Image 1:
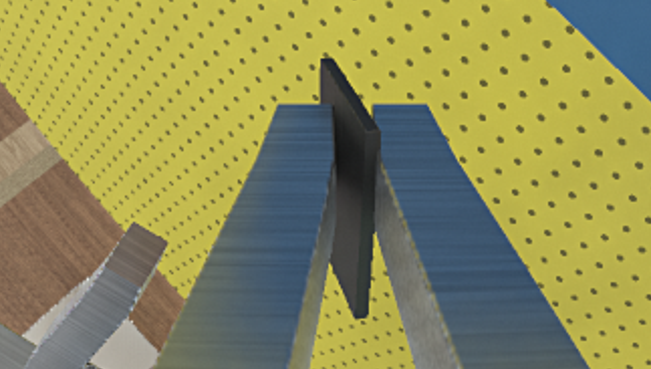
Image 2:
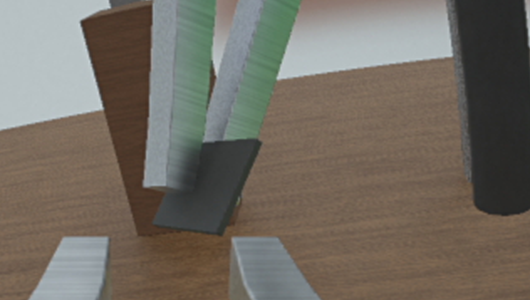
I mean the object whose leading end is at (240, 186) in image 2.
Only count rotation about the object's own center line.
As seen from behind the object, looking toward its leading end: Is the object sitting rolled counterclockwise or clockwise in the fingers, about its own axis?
counterclockwise
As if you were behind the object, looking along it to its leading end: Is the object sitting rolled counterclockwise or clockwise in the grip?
counterclockwise
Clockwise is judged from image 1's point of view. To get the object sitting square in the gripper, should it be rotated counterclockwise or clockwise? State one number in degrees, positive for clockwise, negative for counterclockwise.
14
